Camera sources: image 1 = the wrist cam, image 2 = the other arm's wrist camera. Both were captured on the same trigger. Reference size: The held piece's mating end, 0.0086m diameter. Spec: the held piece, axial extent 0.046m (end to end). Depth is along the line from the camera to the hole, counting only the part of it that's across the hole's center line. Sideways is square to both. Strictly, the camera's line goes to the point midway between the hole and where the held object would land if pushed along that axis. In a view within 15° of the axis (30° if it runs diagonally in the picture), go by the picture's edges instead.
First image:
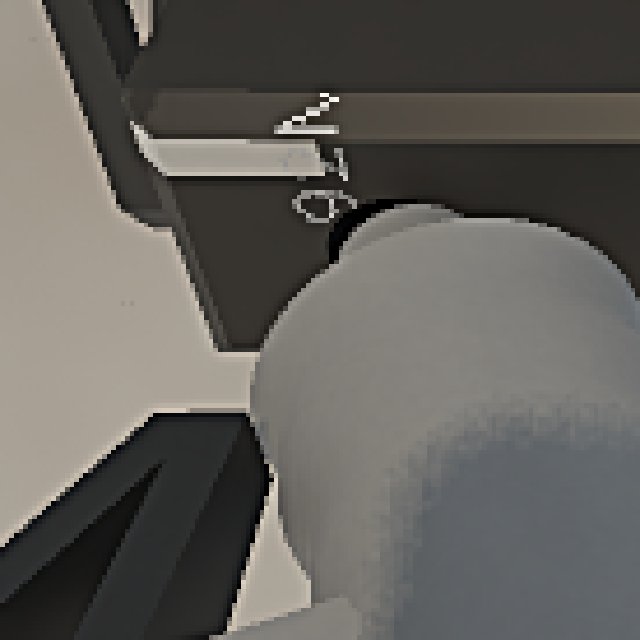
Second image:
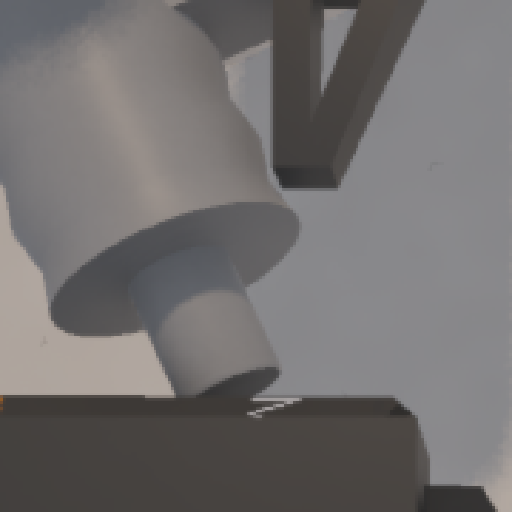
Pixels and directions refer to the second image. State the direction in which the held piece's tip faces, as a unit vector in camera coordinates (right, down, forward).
[0.43, 0.90, -0.11]

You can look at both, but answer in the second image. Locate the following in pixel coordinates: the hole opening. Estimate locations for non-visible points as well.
(247, 418)

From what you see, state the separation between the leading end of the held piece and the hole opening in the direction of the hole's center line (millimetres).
1.9 mm

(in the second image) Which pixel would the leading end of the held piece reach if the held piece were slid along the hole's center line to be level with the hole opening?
(232, 415)

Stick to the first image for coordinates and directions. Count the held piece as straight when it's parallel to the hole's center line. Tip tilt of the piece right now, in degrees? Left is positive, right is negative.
+22.8°

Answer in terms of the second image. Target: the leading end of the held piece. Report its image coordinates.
(233, 391)

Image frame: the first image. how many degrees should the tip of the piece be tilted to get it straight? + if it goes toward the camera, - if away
+11.8°

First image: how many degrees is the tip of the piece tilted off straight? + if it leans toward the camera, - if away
-11.8°

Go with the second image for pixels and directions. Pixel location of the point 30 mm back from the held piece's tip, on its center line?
(85, 69)

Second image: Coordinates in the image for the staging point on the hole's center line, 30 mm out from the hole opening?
(256, 67)

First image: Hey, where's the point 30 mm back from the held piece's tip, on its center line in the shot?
(554, 629)

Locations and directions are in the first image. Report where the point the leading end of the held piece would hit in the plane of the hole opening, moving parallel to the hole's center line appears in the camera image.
(417, 241)

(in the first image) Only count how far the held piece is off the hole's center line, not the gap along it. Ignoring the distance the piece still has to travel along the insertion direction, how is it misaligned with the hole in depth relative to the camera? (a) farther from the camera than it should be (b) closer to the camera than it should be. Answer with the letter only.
b

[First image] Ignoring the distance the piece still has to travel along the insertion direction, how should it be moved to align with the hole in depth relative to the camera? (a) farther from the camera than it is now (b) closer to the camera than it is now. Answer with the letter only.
a

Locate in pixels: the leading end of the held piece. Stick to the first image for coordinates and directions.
(410, 263)

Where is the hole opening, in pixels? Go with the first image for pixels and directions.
(407, 261)
